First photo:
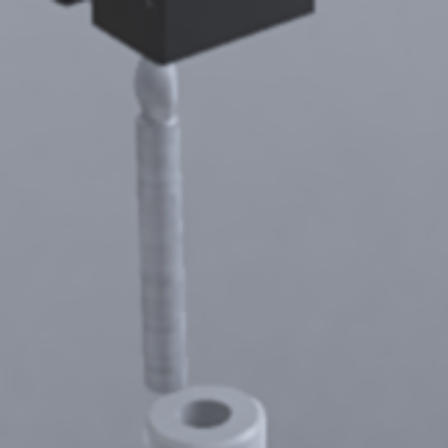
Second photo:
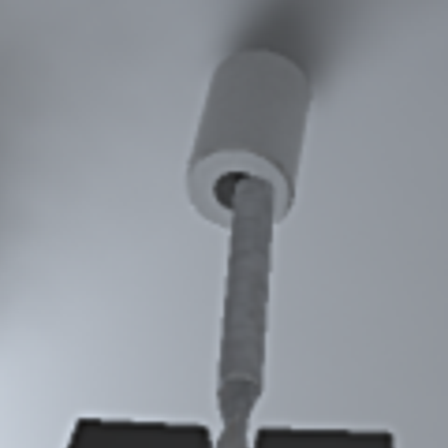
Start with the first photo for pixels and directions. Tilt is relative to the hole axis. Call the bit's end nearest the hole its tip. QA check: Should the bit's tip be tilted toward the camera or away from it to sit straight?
The tip should be tilted 5° away from the camera.

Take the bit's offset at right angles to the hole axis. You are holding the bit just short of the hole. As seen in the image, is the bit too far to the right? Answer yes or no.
No
